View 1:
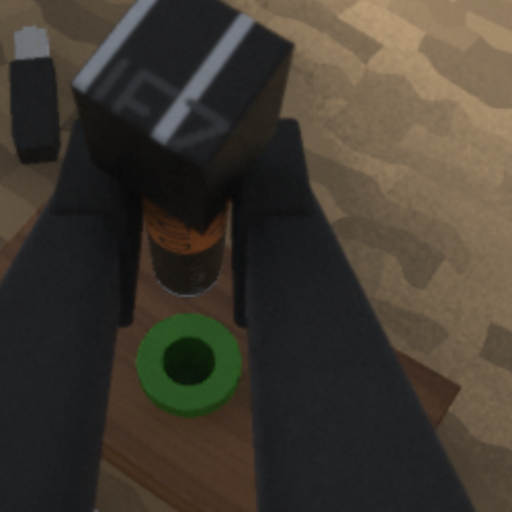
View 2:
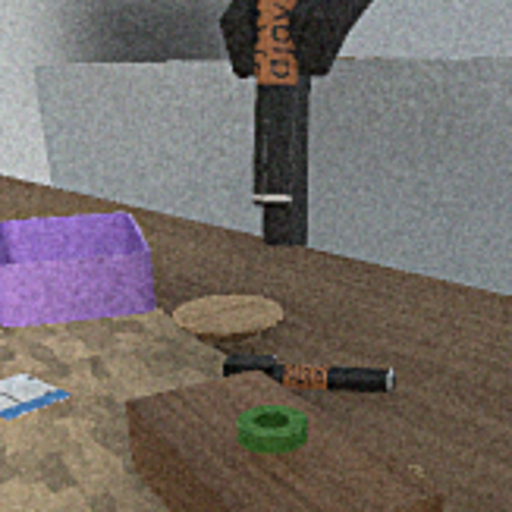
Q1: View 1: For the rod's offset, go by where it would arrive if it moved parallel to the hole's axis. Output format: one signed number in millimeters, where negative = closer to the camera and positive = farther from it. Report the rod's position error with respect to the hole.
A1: -5.7
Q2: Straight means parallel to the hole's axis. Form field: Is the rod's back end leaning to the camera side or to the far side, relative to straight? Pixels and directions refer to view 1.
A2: The back end leans 10.4° to the camera side.
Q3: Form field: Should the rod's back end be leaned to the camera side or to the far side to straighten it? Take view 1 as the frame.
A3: The back end should be leaned 10.4° to the far side.
